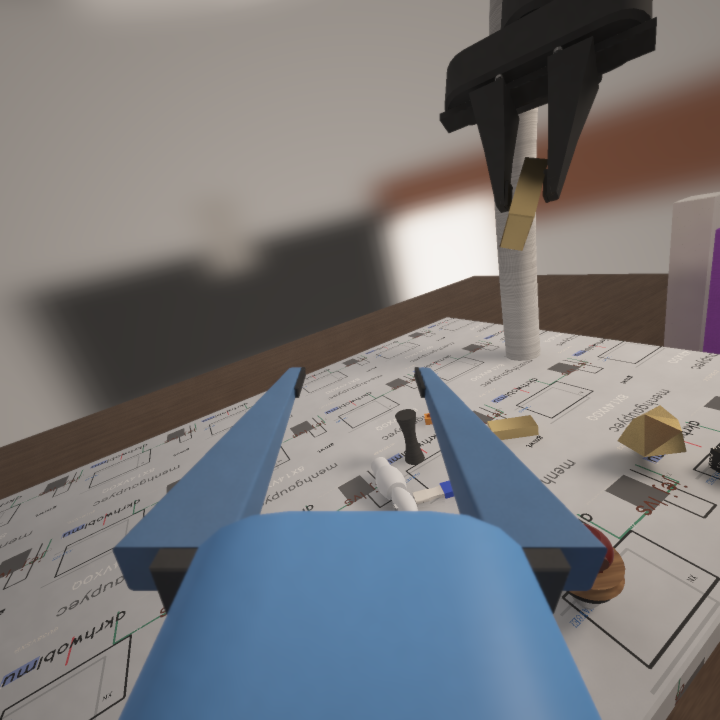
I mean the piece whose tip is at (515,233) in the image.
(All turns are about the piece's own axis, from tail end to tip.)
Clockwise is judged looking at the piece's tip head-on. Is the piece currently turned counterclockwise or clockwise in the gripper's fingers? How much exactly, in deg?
clockwise, 24.9 deg
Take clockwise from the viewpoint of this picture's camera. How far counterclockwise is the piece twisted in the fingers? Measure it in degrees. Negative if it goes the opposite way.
-24.9
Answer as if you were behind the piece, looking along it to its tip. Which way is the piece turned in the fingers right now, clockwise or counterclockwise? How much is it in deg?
counterclockwise, 24.9 deg
